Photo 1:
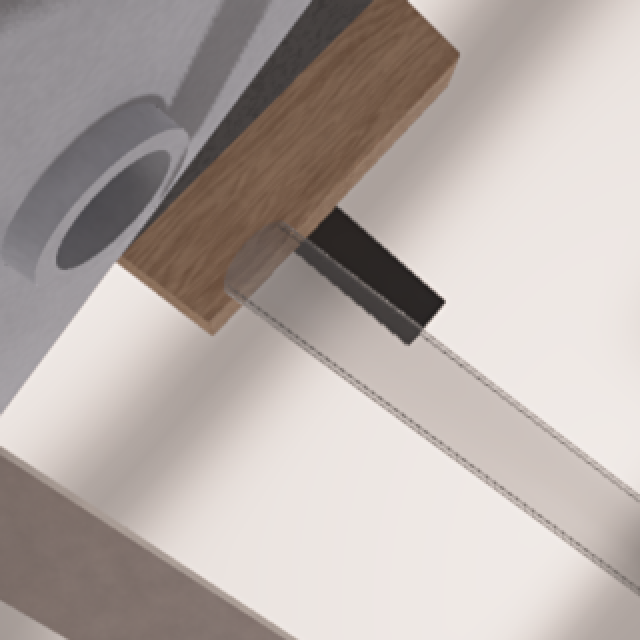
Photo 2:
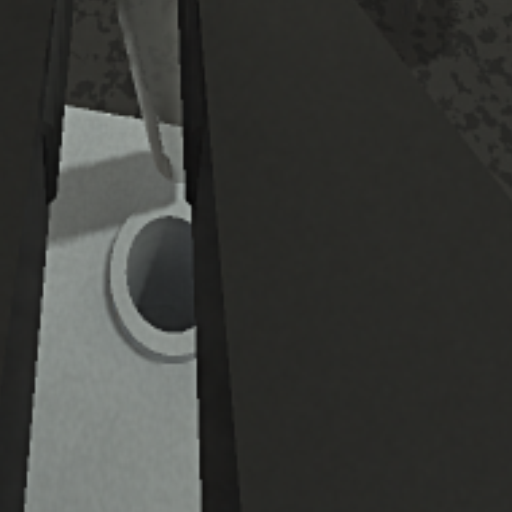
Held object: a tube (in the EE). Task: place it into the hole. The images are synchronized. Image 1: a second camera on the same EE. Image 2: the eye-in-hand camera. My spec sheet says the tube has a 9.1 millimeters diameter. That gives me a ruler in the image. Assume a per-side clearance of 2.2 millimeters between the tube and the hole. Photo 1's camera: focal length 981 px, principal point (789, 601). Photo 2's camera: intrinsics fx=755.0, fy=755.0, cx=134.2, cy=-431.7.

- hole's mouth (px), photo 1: (115, 210)
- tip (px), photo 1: (256, 258)
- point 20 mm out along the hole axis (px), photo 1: (321, 372)
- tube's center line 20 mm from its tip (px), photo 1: (428, 387)
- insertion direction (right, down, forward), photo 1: [-0.69, -0.60, -0.41]
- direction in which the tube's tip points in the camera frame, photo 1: [-0.77, -0.59, -0.25]
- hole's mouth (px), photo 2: (171, 271)
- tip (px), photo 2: (180, 147)
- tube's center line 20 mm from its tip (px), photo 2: (170, 93)
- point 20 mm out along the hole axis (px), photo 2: (177, 200)
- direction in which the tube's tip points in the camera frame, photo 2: [0.11, 0.82, 0.56]
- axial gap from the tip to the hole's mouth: 8.4 mm
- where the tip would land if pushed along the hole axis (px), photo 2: (177, 175)
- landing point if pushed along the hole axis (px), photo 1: (177, 193)
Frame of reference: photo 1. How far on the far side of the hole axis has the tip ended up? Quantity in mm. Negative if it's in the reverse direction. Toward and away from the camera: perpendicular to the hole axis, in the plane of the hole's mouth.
11.3
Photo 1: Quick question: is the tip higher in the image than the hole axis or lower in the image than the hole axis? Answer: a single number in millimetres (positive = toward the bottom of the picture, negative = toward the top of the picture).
-4.7
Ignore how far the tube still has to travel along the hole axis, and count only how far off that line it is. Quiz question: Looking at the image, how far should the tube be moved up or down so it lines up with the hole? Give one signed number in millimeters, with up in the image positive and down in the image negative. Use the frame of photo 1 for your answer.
-4.7 mm
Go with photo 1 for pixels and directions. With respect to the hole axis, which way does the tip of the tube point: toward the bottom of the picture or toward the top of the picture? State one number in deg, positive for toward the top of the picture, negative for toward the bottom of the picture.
-2
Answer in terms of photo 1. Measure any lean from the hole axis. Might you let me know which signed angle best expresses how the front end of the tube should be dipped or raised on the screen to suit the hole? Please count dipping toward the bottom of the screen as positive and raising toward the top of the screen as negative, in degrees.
-2°
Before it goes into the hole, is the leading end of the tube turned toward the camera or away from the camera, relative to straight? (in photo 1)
away
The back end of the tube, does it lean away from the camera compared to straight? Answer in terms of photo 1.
No
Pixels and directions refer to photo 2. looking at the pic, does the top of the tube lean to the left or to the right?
left
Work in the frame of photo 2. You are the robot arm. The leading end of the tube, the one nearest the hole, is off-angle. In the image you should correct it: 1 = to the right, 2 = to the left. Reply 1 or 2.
2
